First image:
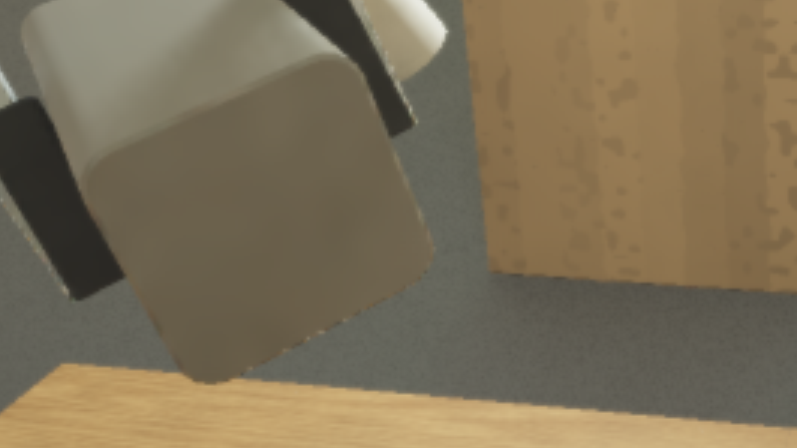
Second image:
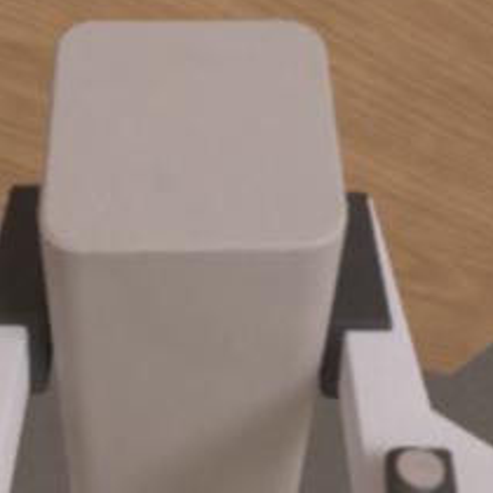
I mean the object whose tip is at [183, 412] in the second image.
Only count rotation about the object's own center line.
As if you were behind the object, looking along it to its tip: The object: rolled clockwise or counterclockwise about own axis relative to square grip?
Counterclockwise
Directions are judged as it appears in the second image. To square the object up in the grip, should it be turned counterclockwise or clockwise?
Clockwise
